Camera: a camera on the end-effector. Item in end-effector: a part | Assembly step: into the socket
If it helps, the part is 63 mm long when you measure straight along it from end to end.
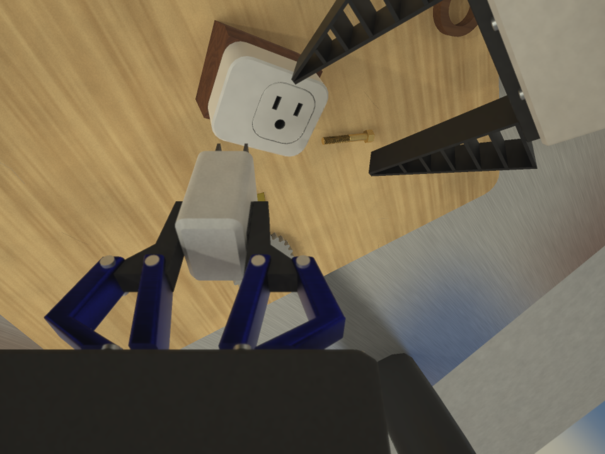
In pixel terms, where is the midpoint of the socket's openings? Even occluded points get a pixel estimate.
(283, 114)
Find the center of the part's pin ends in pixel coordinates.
(234, 157)
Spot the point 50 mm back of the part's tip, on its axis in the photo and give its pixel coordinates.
(218, 231)
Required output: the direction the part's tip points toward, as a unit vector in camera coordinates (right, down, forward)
[0.00, -0.70, 0.71]
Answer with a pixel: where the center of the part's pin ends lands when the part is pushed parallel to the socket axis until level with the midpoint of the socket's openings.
(227, 127)
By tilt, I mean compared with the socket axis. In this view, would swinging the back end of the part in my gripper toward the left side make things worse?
Yes
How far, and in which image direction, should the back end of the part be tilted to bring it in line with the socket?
15° to the right
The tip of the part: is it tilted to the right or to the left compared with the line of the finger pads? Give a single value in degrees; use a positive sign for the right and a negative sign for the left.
0
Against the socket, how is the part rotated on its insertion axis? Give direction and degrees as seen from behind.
Anticlockwise 25°
